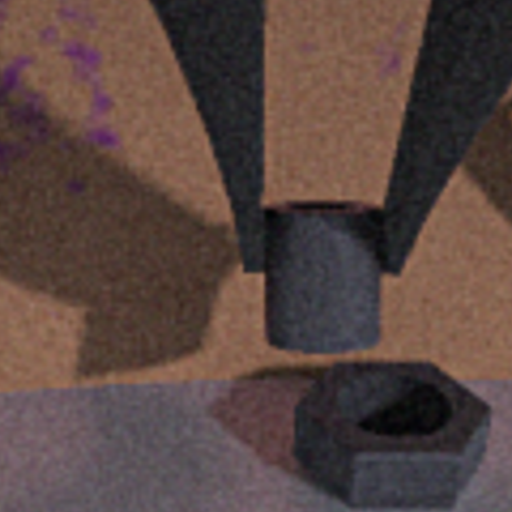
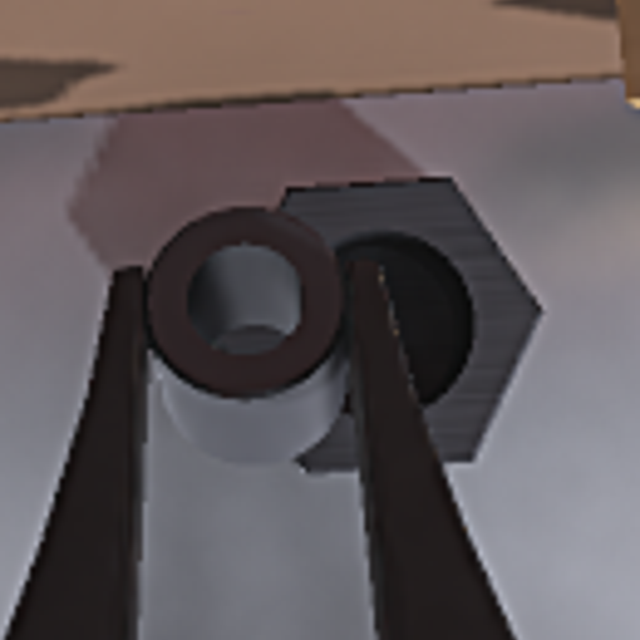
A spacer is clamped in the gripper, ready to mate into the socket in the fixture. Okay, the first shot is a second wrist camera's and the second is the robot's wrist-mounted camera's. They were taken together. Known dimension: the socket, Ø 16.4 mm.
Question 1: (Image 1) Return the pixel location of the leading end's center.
(323, 339)
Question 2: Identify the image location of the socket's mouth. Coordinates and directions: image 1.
(395, 404)
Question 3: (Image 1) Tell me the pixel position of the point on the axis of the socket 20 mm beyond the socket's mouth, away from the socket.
(408, 280)
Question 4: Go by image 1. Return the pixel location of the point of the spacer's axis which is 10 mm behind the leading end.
(322, 265)
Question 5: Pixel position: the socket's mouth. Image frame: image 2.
(380, 324)
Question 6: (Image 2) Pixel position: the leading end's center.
(254, 375)
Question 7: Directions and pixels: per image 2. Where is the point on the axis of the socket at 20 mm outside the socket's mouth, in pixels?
(395, 312)
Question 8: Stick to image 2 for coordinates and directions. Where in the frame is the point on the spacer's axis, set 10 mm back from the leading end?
(249, 334)
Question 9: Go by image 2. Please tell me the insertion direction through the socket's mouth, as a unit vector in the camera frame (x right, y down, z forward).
[-0.04, 0.12, 0.99]
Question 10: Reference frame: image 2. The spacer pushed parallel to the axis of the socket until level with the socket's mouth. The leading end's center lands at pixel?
(254, 378)
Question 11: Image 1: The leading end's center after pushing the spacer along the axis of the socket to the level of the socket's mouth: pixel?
(319, 419)
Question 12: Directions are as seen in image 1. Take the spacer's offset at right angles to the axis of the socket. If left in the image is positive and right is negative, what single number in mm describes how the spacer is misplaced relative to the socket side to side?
+10 mm
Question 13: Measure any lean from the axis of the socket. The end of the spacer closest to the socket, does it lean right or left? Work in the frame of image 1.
It leans right.
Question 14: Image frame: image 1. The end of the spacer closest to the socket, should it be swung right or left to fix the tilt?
It should be swung left.
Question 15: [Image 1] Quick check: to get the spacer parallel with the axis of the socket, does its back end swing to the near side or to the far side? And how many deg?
16° to the near side
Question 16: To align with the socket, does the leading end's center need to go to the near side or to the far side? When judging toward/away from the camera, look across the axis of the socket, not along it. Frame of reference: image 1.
Far side
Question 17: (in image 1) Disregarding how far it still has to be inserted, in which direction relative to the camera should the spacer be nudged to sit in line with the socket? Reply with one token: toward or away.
away
